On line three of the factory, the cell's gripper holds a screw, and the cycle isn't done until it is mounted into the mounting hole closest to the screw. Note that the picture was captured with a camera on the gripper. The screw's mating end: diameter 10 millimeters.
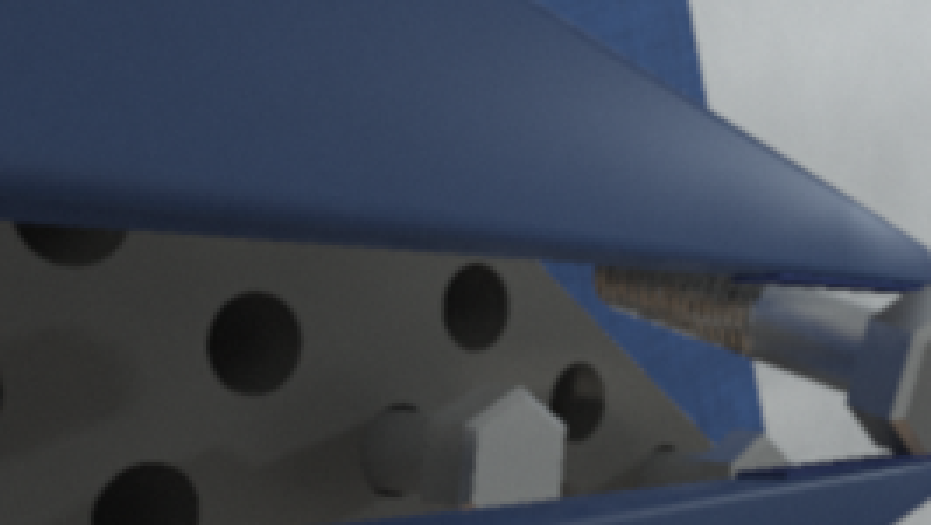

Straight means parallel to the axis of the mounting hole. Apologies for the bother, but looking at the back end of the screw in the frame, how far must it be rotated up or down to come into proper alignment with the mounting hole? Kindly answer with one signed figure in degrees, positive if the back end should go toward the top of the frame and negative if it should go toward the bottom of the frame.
+13°

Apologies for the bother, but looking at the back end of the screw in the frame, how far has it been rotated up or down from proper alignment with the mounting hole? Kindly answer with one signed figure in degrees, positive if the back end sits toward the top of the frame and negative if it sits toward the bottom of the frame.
-13°

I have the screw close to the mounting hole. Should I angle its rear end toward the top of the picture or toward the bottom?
Top

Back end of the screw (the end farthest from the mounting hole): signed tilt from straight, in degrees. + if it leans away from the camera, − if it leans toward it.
-4°

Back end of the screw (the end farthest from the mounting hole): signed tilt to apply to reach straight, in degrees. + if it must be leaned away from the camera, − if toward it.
4°

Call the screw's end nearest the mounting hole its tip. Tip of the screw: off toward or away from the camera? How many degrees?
Away, 4°

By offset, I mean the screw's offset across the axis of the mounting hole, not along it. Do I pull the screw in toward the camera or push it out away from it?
Push it out away from the camera, 1.4 mm.

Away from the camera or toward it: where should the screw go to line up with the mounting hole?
Away from it

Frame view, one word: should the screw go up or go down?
down

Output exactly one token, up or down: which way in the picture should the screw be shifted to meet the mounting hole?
down

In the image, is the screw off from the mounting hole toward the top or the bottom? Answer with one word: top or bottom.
top
